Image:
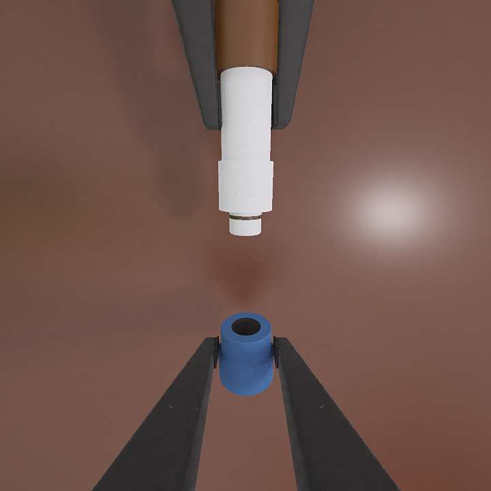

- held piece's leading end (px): (245, 232)
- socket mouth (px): (246, 326)
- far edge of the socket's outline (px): (246, 317)
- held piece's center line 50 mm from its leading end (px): (246, 107)
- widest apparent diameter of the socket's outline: 29 px
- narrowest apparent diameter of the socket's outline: 18 px
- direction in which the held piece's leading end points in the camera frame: [-0.01, 0.97, 0.25]
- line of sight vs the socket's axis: 54 degrees
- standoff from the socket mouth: 45.7 mm
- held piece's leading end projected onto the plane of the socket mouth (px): (245, 321)
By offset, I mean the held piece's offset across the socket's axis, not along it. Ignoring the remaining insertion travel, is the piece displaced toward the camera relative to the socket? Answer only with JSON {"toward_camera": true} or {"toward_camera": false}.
{"toward_camera": false}
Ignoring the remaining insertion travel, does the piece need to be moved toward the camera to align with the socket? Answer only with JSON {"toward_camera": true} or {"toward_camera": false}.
{"toward_camera": true}
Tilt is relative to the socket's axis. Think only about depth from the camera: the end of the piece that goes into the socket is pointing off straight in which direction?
Toward the camera
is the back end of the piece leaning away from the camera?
yes
